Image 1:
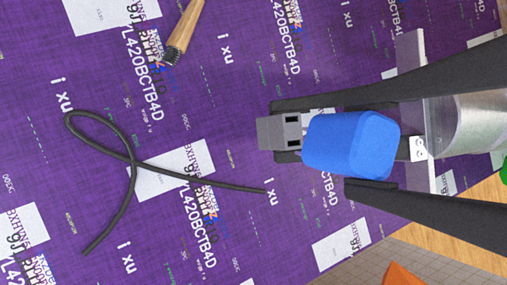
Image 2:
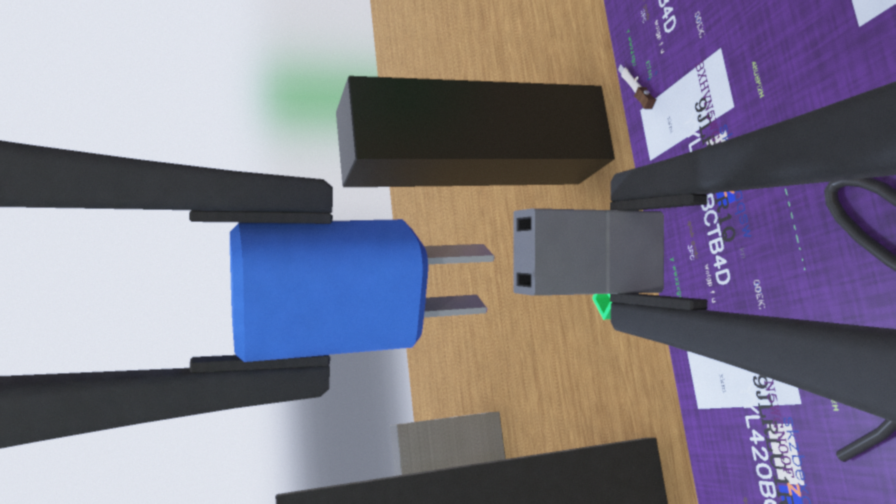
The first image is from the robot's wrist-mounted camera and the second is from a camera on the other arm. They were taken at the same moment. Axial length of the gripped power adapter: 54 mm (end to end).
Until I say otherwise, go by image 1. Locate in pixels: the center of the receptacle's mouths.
(293, 131)

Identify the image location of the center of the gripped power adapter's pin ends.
(303, 142)

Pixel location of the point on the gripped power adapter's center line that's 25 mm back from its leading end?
(332, 143)

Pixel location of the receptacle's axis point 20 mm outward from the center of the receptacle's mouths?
(313, 129)

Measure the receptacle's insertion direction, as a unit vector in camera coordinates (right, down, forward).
[-0.40, 0.01, 0.92]

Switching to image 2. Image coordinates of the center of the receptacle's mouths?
(523, 251)

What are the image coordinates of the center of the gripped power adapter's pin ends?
(486, 278)

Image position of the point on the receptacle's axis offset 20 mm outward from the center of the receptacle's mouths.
(440, 251)

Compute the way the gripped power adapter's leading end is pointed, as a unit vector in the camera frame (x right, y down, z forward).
[0.95, -0.04, 0.32]

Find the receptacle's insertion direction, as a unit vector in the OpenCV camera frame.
[0.95, 0.00, 0.32]

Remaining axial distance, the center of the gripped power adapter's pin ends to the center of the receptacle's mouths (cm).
0.92 cm

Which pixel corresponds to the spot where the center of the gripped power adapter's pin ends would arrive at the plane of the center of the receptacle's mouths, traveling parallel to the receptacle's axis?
(523, 277)

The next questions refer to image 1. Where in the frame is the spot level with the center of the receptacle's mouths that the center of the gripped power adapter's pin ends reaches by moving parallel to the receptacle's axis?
(294, 142)

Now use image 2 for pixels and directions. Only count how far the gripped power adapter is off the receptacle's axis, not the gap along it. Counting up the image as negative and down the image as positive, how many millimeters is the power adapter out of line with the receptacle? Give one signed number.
+5.9 mm

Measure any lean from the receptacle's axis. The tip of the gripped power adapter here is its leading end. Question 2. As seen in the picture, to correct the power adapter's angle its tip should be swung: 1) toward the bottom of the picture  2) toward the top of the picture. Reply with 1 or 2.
1

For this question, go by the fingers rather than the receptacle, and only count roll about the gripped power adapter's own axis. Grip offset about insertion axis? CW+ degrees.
+18°

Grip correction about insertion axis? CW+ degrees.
-18°

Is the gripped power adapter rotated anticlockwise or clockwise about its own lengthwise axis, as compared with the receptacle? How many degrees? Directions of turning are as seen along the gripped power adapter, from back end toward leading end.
clockwise, 24°

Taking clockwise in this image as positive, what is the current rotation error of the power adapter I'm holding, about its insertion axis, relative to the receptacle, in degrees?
+24°
